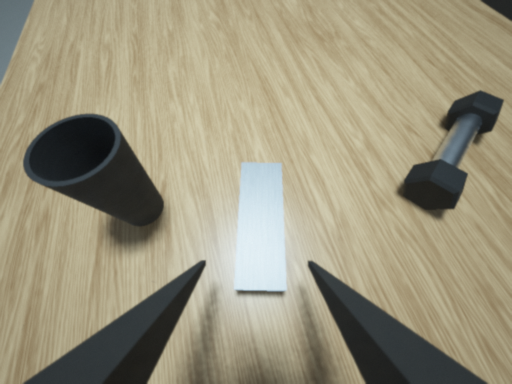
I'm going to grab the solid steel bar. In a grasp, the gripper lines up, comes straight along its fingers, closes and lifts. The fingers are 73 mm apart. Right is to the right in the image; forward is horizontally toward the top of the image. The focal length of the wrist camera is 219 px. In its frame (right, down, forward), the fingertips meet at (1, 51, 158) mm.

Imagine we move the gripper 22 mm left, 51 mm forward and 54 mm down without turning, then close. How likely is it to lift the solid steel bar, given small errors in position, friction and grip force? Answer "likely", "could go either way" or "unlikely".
unlikely
